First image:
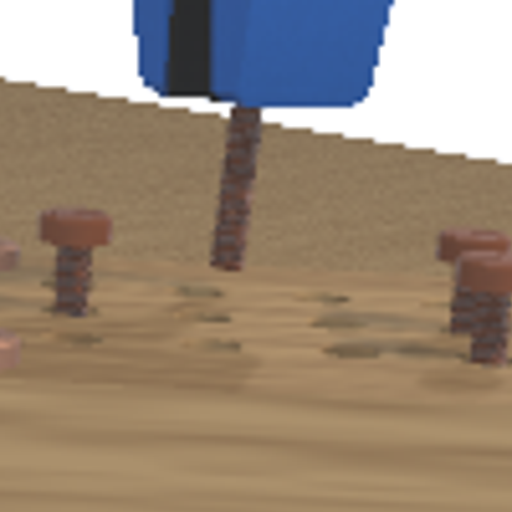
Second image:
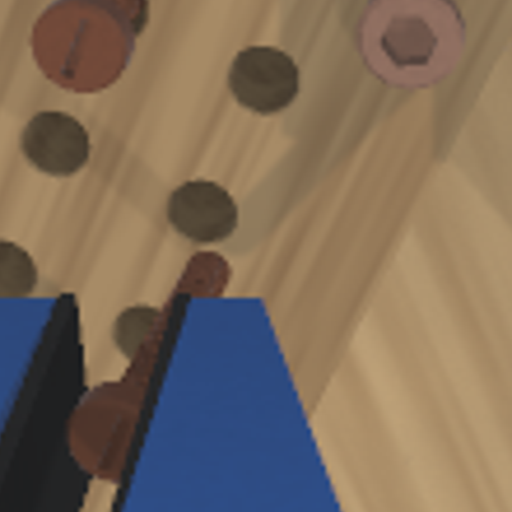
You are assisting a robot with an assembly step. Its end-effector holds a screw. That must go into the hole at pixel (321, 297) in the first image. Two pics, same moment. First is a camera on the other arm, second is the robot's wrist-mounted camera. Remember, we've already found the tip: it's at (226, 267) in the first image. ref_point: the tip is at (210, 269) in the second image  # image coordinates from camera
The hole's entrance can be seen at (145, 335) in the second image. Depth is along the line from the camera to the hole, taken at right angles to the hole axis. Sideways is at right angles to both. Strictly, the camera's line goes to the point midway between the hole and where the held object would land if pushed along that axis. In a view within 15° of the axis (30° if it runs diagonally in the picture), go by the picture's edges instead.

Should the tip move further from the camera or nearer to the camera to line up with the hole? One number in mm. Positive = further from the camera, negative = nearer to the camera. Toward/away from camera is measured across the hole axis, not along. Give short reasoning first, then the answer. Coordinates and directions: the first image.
The first image: tip at (226, 267), hole at (321, 297)
The second image: tip at (210, 269), hole at (145, 335)
Let g be the gap along the axis, d the offset away from the first image's camera, and s the offset to the right in the first image
s ≈ -7.9 mm
In the first image it looks 1.9 mm out along the axis: 0.98 g + 0.19 d = 1.9
In the second image it looks 1.8 mm across the axis (right is positive): 1.0 d - 0.07 s = 1.8
Solving: g = 1.7 mm, d = 1.2 mm
=> -1.2

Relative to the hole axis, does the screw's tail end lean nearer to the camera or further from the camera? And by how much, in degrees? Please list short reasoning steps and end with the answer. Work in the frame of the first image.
If it were straight, the screw would be seen about 80° from end-on
It's seen about 78° from end-on
Its tail end leans 80 - 78 = 2° nearer to the camera, so its tip points further from the camera
=> nearer, 2°
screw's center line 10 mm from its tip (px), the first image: (242, 147)
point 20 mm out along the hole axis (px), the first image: (338, 52)
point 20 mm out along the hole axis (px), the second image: (60, 501)
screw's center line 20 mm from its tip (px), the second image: (115, 442)
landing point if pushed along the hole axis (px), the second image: (215, 257)
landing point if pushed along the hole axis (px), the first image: (224, 288)
